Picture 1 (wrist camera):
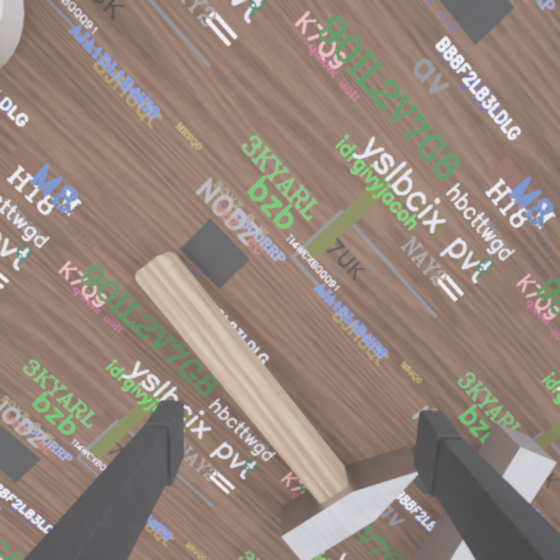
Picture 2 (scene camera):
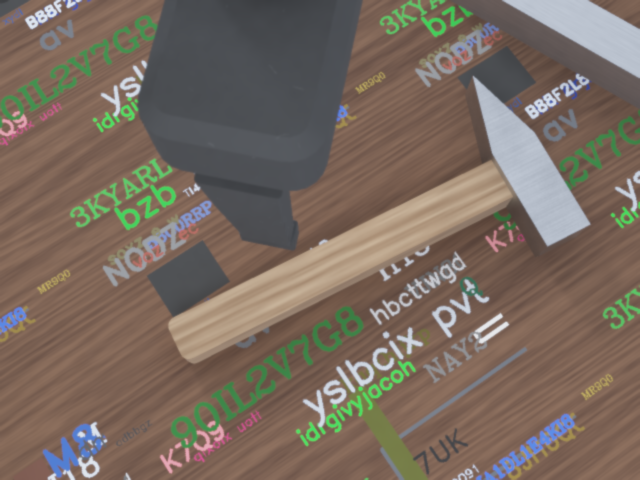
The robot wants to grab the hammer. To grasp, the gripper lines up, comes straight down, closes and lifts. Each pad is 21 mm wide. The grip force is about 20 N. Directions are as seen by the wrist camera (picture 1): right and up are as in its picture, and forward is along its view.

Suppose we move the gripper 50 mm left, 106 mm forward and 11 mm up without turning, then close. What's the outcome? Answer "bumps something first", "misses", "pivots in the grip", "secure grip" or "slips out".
pivots in the grip

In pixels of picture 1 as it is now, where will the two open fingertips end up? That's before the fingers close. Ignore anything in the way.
(150, 350) and (284, 355)

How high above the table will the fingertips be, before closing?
14 mm
